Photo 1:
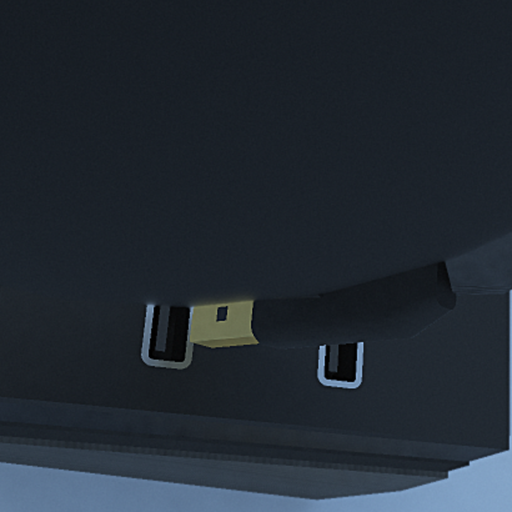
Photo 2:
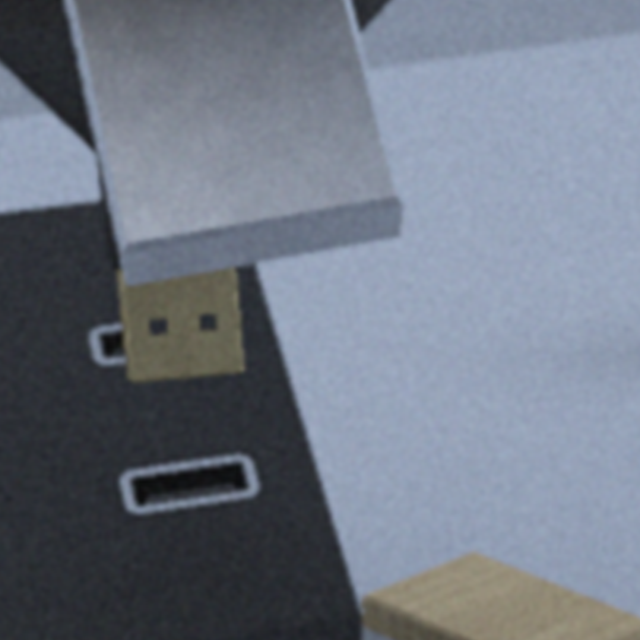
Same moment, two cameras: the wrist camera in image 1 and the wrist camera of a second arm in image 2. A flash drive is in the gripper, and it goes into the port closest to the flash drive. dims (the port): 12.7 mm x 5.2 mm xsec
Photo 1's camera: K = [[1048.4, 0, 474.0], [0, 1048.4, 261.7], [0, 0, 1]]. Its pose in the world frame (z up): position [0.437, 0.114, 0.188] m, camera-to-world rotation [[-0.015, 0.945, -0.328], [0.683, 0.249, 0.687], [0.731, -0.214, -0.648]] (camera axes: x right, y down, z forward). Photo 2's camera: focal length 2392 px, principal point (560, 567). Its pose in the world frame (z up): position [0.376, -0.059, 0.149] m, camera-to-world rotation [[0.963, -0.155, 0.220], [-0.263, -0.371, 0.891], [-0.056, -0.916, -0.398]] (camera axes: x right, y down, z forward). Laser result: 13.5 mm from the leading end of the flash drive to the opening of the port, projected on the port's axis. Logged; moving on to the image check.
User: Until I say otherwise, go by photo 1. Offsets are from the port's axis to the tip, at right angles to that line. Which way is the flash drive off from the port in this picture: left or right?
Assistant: right

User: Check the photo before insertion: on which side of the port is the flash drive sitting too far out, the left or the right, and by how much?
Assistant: The right, 2.1 mm

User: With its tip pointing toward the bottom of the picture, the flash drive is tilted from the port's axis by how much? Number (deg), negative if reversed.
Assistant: -4

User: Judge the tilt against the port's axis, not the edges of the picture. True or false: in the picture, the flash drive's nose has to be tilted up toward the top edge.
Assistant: False

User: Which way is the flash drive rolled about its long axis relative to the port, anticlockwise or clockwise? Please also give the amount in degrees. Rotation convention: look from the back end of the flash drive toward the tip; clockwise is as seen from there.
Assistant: 1° anticlockwise

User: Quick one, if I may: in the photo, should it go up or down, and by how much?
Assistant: Up, 0.8 mm

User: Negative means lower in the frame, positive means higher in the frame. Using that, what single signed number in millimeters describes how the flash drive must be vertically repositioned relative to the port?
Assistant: +0.8 mm
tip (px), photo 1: (205, 301)
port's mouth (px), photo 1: (171, 318)
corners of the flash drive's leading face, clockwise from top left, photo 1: (198, 255), (221, 263), (212, 348), (188, 342)
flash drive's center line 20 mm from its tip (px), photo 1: (319, 287)
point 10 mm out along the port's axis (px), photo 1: (184, 300)
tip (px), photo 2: (185, 376)
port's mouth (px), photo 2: (189, 483)
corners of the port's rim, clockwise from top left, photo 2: (128, 477), (242, 460), (250, 490), (135, 508)
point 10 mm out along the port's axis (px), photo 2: (183, 414)
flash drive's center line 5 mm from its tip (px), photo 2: (181, 329)
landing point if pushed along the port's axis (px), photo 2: (193, 470)
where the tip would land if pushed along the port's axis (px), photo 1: (185, 325)

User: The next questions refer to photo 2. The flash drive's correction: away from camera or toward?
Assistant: Toward the camera.
